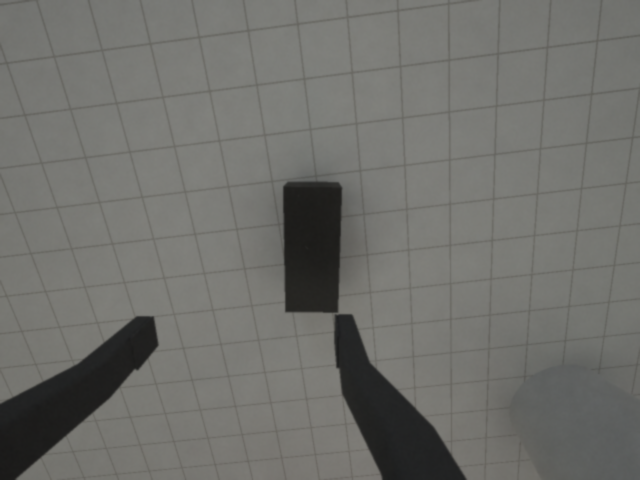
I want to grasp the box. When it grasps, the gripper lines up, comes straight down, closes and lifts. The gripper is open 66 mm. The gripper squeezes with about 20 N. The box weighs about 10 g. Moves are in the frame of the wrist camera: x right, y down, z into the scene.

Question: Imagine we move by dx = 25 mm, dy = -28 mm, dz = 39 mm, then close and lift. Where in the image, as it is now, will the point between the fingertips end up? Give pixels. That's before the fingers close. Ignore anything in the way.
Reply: (314, 250)

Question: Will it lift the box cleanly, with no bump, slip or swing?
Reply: Yes

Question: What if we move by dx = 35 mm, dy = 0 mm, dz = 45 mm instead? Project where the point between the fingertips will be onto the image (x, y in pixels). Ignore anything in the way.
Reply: (334, 304)

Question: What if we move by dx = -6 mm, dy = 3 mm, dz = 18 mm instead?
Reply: (240, 323)

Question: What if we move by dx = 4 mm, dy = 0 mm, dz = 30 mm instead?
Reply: (269, 311)

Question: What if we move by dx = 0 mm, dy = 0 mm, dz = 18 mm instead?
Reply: (255, 318)

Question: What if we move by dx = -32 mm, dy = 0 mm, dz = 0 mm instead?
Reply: (160, 329)

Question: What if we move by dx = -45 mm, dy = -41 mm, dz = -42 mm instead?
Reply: (16, 209)

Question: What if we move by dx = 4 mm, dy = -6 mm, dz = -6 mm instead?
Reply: (252, 319)

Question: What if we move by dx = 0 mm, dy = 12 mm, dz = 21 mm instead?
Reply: (256, 344)
